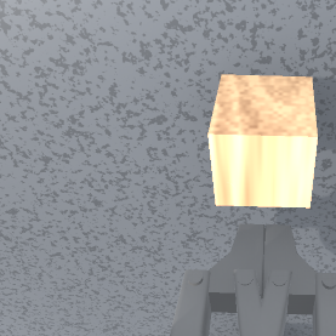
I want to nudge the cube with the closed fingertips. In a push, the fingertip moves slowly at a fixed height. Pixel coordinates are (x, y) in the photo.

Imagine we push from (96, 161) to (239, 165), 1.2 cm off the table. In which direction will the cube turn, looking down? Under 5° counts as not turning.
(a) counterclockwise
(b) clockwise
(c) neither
a
